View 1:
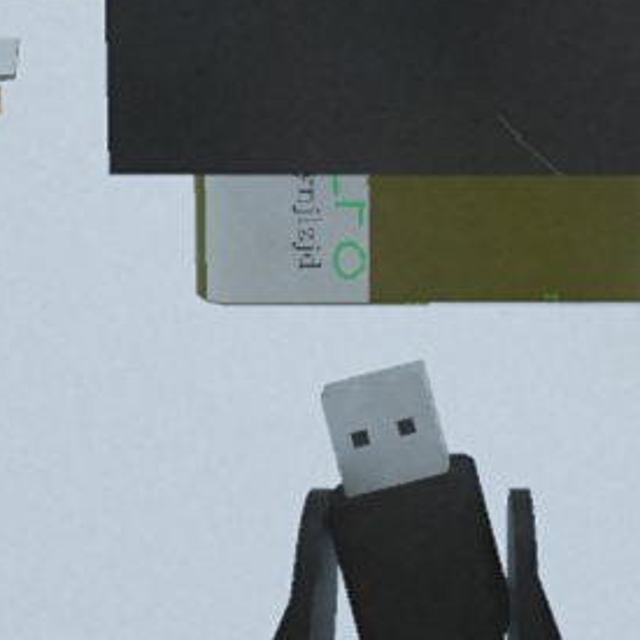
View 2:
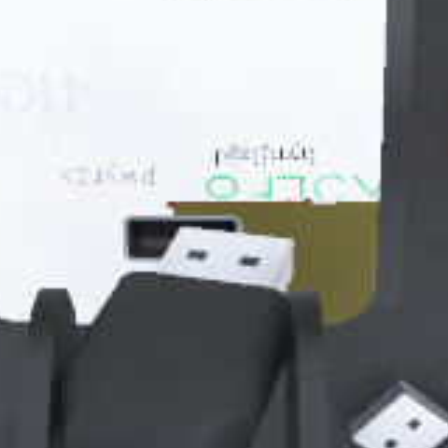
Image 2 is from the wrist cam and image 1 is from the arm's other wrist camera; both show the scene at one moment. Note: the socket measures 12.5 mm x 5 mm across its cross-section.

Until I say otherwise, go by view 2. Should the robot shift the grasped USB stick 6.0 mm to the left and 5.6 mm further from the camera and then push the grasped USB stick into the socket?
Not yet. Tilt the grasped USB stick's back end 14 degrees to the right and 3 degrees nearer to the camera, pivoting on its tip. Then make that move, and slide it straight in.
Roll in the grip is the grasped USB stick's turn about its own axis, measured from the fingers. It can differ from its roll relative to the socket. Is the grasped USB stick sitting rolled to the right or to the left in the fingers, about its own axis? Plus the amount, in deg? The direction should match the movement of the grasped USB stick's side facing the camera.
0 degrees
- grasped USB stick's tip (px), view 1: [372, 376]
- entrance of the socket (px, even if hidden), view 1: [424, 275]
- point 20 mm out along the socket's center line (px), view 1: [424, 457]
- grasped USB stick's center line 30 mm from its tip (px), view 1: [438, 630]
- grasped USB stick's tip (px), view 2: [237, 250]
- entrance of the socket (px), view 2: [182, 239]
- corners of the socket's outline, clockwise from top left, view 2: [127, 219], [237, 220], [236, 258], [128, 257]
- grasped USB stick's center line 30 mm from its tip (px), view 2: [150, 415]
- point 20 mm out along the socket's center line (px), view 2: [176, 327]
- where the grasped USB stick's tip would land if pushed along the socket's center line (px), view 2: [235, 197]
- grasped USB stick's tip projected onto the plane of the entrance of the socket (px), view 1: [371, 262]
